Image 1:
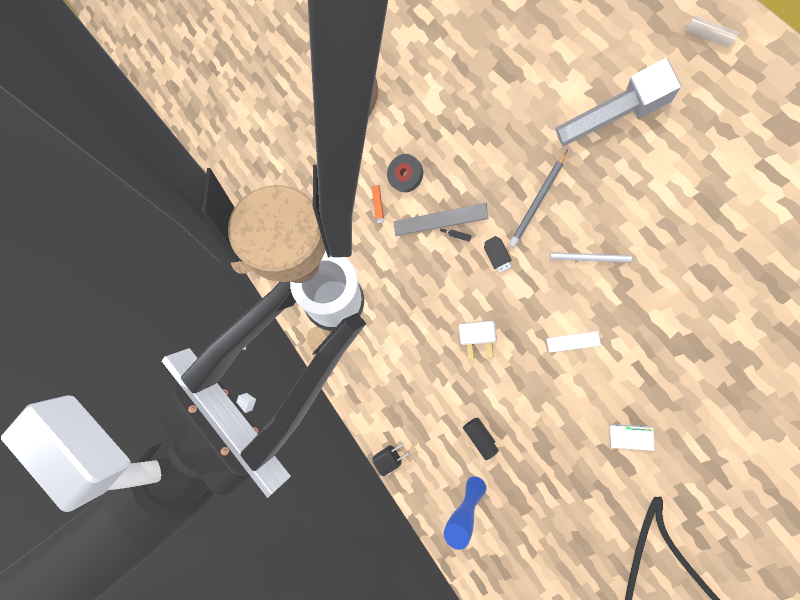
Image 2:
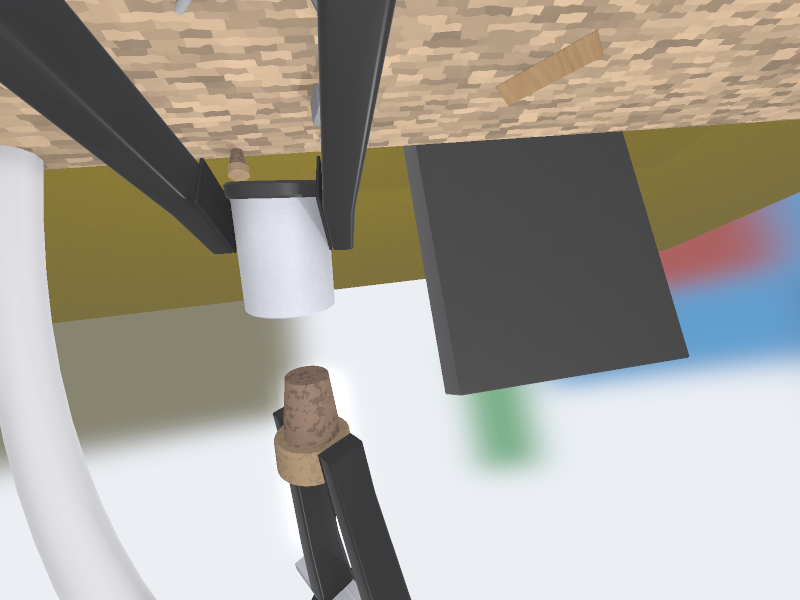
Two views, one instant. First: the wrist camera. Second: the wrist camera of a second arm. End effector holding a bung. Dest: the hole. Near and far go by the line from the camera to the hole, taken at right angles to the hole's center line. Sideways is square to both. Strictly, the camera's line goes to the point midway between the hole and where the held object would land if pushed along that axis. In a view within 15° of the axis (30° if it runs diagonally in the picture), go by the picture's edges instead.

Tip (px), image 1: [299, 264]
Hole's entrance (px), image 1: [323, 281]
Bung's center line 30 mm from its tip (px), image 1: [280, 234]
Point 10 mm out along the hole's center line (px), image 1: [320, 275]
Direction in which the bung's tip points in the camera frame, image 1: [-0.05, 0.22, 0.97]
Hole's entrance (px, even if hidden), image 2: [291, 305]
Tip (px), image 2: [306, 375]
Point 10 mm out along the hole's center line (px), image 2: [294, 331]
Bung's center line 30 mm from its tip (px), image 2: [313, 446]
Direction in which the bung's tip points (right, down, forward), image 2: [-0.02, -0.96, -0.27]
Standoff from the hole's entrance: 25.3 mm
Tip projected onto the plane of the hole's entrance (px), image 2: [300, 308]
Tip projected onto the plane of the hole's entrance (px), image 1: [310, 281]
